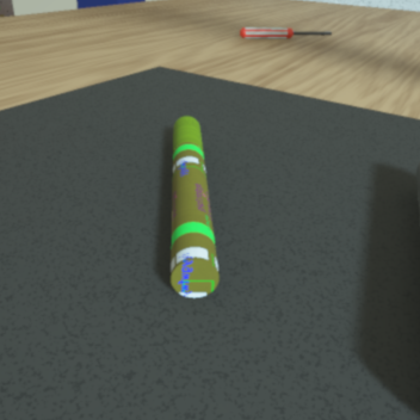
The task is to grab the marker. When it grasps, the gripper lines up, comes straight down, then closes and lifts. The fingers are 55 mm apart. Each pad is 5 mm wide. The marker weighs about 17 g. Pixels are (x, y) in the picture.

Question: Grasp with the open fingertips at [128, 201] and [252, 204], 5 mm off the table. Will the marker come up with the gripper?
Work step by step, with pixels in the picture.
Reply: Way in: clear.
The fingers overlap it by 11 mm from their tips.
Width at the pads: 15 mm
Once gripped, the pads press on it head-on.
Weight: about 17 g
Center of mass: [189, 181], 15 mm horizontally from the middle of where it's gripped
The pads can hold that.
Answer: Yes.
